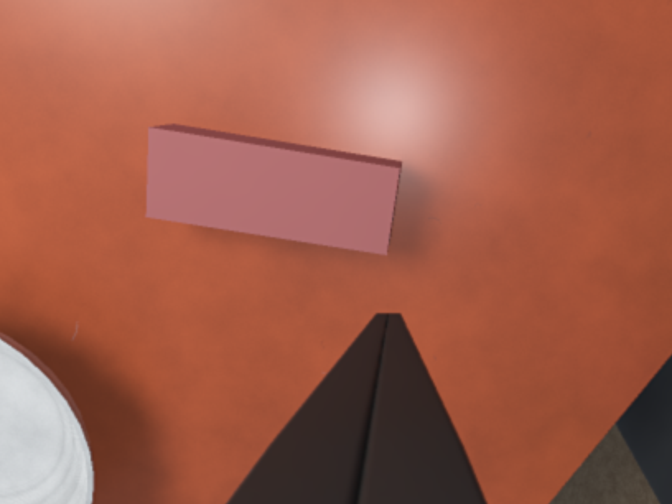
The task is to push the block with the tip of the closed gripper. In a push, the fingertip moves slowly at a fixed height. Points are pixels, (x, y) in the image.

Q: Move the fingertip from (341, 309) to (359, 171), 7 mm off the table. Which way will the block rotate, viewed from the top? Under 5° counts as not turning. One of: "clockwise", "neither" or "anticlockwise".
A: anticlockwise
